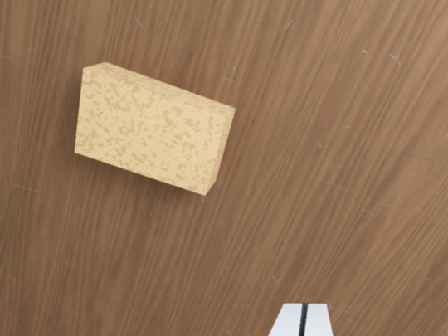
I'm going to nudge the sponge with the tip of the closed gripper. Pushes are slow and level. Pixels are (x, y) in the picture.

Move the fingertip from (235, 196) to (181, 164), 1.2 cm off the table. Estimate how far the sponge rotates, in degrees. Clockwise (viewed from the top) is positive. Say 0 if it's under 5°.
12

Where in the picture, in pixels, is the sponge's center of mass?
(156, 129)

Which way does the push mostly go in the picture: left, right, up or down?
left
